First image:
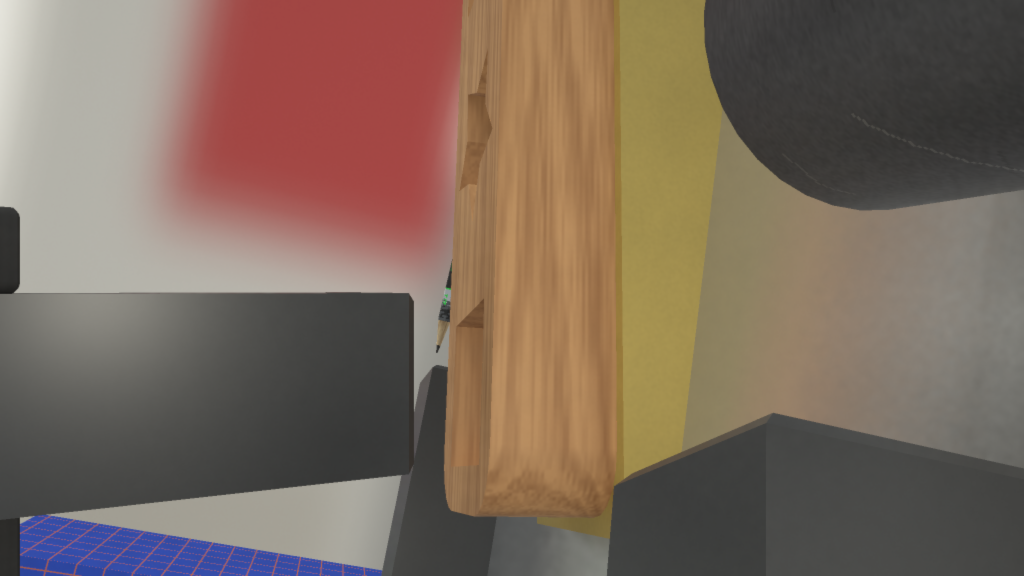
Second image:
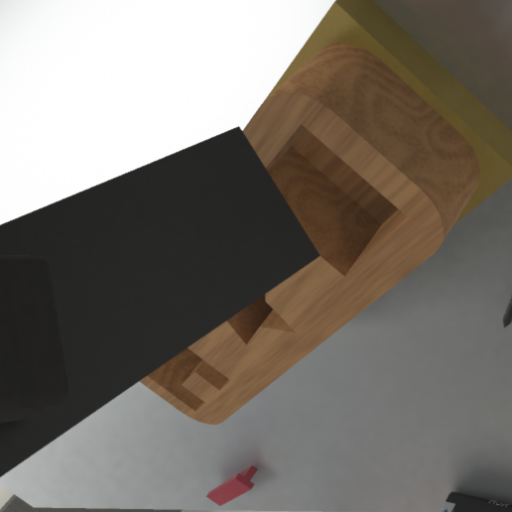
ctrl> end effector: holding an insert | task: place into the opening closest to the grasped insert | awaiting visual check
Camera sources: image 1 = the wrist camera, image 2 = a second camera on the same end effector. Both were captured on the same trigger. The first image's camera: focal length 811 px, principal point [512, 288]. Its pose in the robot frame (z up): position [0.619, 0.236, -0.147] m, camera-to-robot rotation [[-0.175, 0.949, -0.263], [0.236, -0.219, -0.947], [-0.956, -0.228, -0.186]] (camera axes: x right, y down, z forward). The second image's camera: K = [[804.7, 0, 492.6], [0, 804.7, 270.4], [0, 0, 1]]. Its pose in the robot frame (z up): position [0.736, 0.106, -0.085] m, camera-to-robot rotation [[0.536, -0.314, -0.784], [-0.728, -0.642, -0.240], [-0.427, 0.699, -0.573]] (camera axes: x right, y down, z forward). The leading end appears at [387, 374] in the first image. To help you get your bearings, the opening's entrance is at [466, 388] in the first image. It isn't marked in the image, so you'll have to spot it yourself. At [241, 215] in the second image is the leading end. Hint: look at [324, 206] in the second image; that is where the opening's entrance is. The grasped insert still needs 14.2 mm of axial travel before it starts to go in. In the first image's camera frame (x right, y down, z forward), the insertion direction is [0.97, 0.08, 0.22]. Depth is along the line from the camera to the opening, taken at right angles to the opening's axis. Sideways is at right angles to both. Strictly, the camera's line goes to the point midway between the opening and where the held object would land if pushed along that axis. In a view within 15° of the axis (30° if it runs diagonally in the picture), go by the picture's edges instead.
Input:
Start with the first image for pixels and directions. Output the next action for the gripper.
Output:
Tilt the insert's back end 6° toward the top of the picture and 14° further from the camera, pivoting on its leading end. Roll it 12° anticlockwise, as seen from its back end. Shift the insert 0.0015 m toward the bottom of the picture and 0.0100 m further from the camera. Then push it straight in.
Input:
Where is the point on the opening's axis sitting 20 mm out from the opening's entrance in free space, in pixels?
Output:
[346, 382]
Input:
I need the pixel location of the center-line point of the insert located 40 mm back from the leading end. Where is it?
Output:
[95, 389]
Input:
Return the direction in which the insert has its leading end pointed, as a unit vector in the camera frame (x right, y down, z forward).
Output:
[0.89, 0.00, 0.46]
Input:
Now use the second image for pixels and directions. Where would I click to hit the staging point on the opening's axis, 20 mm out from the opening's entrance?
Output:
[269, 272]
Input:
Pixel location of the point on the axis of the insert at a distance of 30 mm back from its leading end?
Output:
[106, 290]
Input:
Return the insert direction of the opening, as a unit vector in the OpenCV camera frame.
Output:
[0.34, -0.64, 0.69]
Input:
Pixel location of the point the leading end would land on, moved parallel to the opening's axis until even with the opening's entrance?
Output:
[282, 171]
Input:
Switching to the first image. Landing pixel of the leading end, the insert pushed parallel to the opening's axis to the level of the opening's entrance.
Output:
[478, 379]
